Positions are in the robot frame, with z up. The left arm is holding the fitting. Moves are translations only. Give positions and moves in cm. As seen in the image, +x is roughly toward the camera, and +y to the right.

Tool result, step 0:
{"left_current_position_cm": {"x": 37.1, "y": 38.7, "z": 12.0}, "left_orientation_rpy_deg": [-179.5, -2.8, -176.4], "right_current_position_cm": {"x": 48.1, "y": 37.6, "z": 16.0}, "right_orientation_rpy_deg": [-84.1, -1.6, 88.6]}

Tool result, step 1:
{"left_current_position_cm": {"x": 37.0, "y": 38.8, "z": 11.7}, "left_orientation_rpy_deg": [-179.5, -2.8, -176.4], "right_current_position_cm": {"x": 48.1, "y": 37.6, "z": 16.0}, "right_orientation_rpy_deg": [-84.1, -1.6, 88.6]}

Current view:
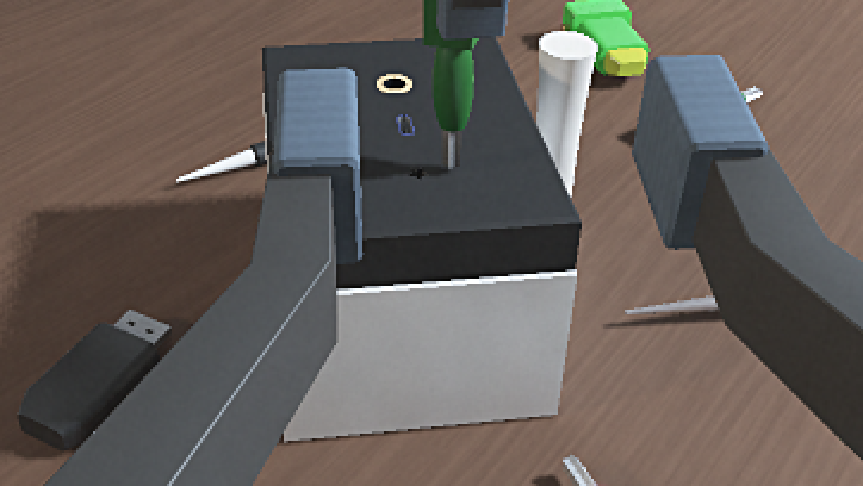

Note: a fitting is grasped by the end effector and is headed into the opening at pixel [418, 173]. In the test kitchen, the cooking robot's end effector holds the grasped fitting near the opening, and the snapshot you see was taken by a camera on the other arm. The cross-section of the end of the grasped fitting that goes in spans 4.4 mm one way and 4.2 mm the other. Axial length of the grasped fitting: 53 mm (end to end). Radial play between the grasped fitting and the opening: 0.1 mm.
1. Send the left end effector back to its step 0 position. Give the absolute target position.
{"x": 37.1, "y": 38.7, "z": 12.0}
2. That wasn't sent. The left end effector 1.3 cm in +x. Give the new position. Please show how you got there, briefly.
Now at {"x": 37.0, "y": 38.8, "z": 11.7}
Move by {"x": 1.3, "y": 0.0, "z": 0.0}
x: 37.0 + 1.3 = 38.3
y: 38.8 + 0.0 = 38.8
z: 11.7 + 0.0 = 11.7
Answer: {"x": 38.3, "y": 38.8, "z": 11.7}
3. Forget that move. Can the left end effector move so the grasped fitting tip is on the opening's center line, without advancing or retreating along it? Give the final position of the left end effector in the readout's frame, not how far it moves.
{"x": 37.1, "y": 38.0, "z": 11.7}
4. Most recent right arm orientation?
[-84.1, -1.6, 88.6]
